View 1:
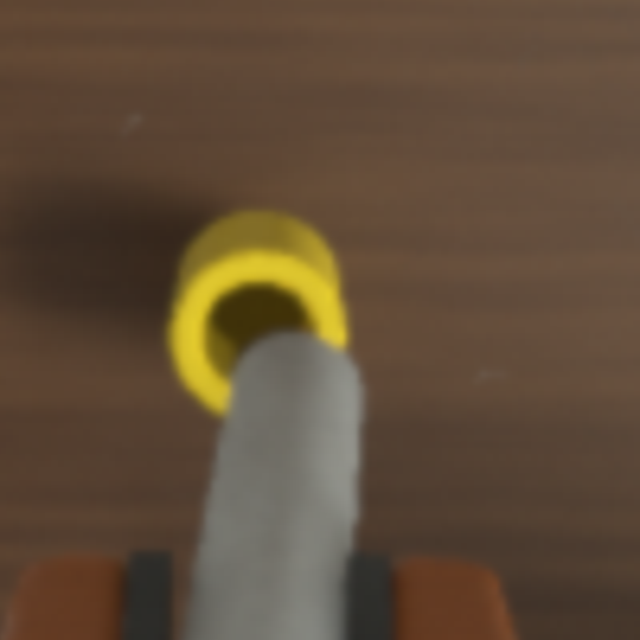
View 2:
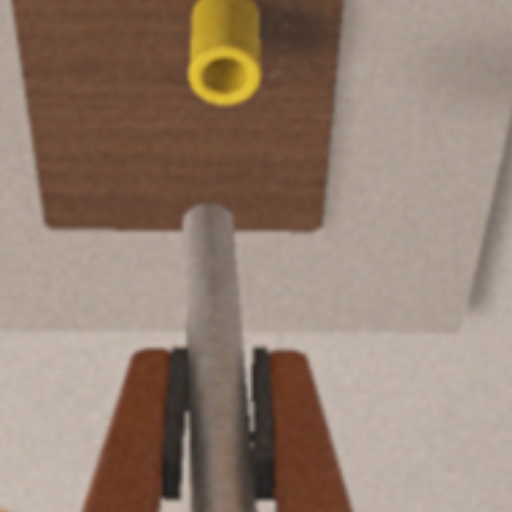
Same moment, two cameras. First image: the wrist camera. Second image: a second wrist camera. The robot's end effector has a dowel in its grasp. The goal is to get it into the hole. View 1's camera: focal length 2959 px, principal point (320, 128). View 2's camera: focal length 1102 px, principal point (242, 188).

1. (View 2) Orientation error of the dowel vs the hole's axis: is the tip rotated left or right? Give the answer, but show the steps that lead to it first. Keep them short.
Tip at (208, 223)
50 mm back along its center line: (222, 478)
If it were straight, that would be at (201, 511)
The difference has a component of 20.6 px right
At about 8.37 px/mm, that's 20.6 / 8.37 = 2.5 mm
Its back end leans asin(2.5 / 50) = 3° that way, so its tip points left
Final answer: left

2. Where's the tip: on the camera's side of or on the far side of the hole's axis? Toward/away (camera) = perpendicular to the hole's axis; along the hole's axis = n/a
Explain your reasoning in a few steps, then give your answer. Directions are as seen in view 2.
Tip at (208, 223), hole at (225, 77)
Gap along the axis ≈ 33.5 mm
Pushed straight in, it lands at (211, 92)
Its miss has a component of 14.9 px away from the camera
Scale that way ≈ 4.55 px/mm
Offset = 14.9 / 4.55 = 3.3 mm
Final answer: far side

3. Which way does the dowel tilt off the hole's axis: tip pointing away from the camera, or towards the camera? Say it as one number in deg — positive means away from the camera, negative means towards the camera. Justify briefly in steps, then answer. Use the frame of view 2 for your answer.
If it were straight, the dowel would be seen about 44° from end-on
It's seen about 37° from end-on
Its back end leans 44 - 37 = 7° towards the camera, so its tip points away from the camera
Final answer: 7

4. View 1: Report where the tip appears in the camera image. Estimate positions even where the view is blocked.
(295, 395)

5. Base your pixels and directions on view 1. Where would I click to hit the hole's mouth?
(257, 337)

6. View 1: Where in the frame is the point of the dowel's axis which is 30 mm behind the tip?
(269, 599)

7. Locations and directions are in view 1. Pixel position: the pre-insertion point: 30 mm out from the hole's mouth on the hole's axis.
(255, 434)

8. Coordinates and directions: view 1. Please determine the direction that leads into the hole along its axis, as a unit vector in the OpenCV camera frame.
[-0.02, -0.13, 0.99]

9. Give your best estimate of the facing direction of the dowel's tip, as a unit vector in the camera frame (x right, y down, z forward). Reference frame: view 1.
[0.04, -0.25, 0.97]

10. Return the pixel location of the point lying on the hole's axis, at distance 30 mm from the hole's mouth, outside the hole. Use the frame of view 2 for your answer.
(224, 193)

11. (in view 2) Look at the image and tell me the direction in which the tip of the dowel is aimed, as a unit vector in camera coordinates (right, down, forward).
[-0.06, -0.57, 0.82]

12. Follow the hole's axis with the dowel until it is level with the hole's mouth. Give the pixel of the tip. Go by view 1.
(291, 292)
